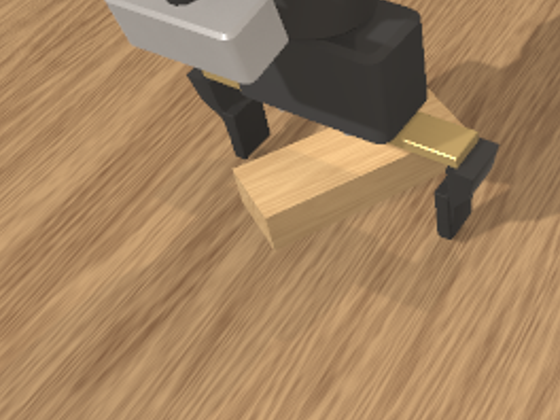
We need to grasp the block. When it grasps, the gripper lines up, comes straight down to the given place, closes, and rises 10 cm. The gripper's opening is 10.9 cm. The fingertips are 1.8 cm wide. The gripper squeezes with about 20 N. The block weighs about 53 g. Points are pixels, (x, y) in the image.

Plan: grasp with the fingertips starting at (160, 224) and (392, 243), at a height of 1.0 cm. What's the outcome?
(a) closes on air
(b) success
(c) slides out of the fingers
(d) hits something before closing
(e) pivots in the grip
c
